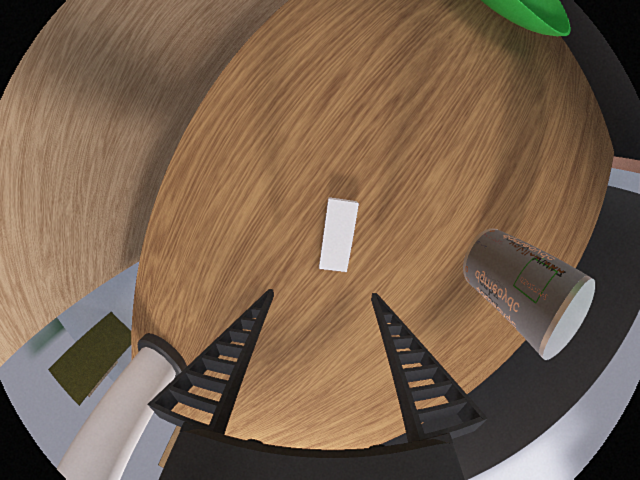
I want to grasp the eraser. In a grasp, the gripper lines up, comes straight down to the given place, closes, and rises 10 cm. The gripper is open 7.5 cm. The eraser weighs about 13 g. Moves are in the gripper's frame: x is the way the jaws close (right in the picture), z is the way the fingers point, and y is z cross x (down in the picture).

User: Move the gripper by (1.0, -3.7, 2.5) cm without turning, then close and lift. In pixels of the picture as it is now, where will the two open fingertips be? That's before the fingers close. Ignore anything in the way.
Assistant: (290, 237) and (382, 241)

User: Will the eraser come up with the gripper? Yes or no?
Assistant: Yes

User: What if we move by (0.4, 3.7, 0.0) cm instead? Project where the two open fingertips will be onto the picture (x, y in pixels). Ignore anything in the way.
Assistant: (282, 329) and (370, 332)

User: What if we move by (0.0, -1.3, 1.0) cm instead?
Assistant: (275, 272) and (371, 275)
